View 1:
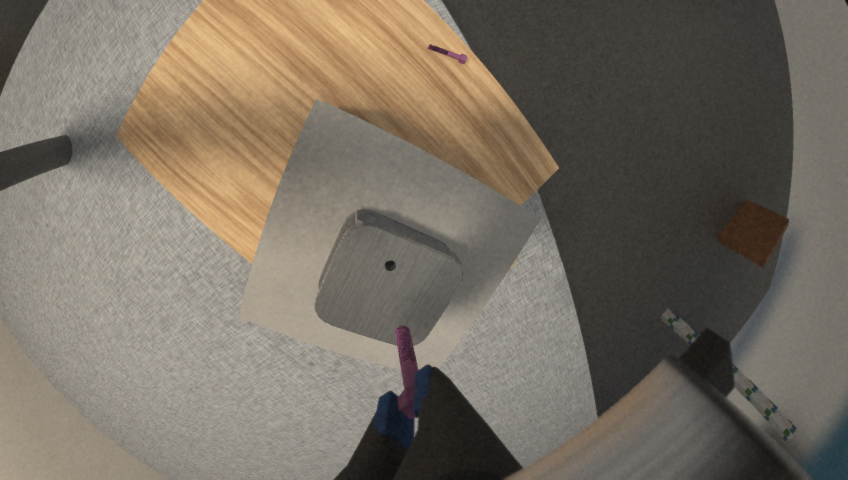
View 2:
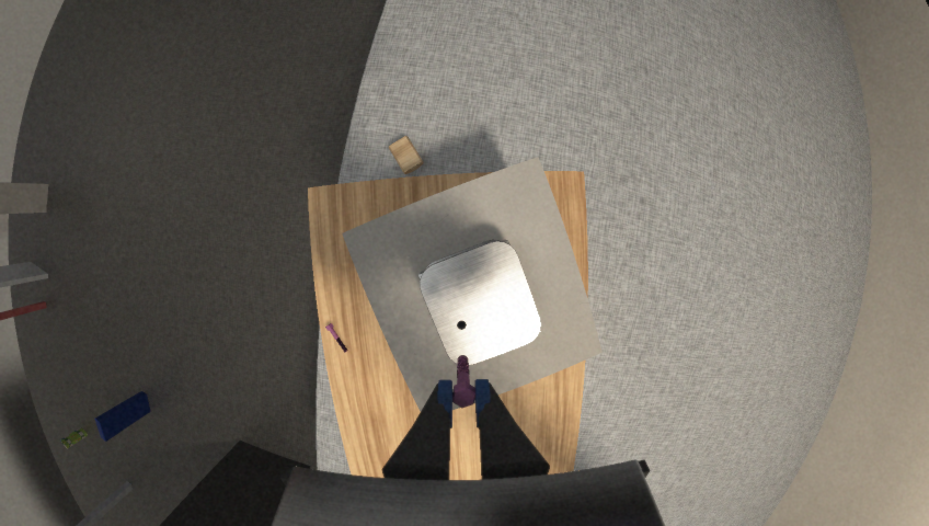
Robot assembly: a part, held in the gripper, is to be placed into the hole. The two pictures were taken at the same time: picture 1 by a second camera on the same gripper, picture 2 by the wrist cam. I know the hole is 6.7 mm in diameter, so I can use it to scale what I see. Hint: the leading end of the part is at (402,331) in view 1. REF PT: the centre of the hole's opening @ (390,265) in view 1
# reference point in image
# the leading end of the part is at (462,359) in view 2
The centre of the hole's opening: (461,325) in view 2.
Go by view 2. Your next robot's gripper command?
Swing the part's back end 2.3° toward the camera, pivoting on its tip. Shift the part 1.7 mm toward the camera. Then slide it straight in.

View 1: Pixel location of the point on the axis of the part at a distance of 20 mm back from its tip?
(408,365)

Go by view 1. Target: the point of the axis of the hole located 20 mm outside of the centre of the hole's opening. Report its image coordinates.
(394,283)

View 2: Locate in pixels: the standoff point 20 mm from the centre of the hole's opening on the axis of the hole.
(462,334)

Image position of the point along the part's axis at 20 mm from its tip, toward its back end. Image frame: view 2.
(463,377)

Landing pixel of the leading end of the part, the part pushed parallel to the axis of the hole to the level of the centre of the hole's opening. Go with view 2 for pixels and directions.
(461,327)

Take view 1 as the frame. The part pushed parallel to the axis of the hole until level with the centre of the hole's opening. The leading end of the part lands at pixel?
(388,263)
